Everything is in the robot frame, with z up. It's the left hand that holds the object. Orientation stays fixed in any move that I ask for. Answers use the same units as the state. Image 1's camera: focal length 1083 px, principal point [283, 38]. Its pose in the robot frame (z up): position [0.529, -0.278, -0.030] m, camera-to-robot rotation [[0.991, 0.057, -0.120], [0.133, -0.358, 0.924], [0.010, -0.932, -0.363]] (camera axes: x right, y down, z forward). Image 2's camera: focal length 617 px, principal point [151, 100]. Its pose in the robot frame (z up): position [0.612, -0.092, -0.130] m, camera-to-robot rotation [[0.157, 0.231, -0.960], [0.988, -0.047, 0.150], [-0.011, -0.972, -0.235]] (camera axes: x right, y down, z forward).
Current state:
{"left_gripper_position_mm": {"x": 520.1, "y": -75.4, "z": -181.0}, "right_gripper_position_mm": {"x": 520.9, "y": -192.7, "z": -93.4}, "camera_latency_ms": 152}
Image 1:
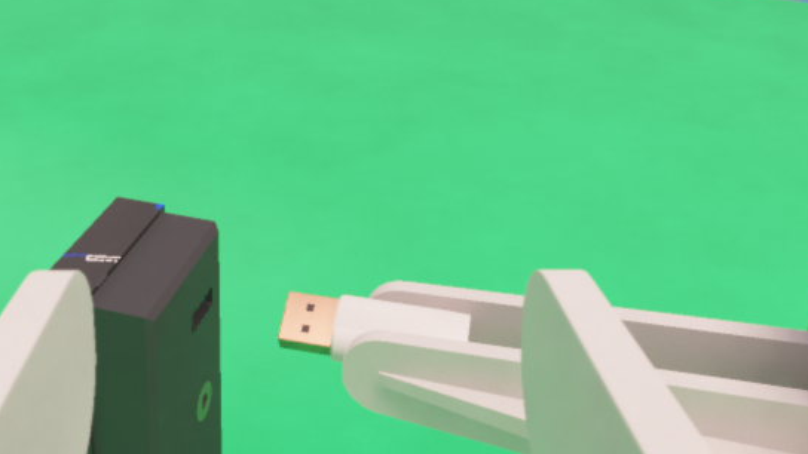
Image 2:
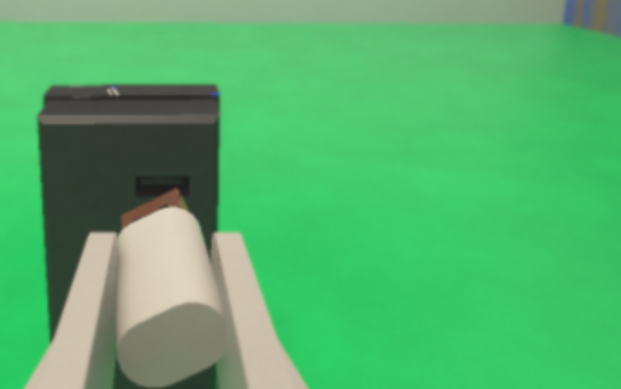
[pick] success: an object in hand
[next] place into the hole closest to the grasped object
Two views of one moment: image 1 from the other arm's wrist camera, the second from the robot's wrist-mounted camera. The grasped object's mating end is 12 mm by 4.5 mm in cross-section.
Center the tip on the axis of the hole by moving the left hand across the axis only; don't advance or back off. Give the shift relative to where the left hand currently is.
{"x": 0.3, "y": 1.5, "z": -3.0}
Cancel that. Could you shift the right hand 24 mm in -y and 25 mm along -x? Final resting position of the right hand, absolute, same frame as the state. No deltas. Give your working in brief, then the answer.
Now at {"x": 520.9, "y": -192.7, "z": -93.4}
Move by {"x": -25.0, "y": -24.0, "z": 0.0}
x: 520.9 - 25.0 = 495.9
y: -192.7 - 24.0 = -216.7
z: -93.4 + 0.0 = -93.4
Answer: {"x": 495.9, "y": -216.7, "z": -93.4}
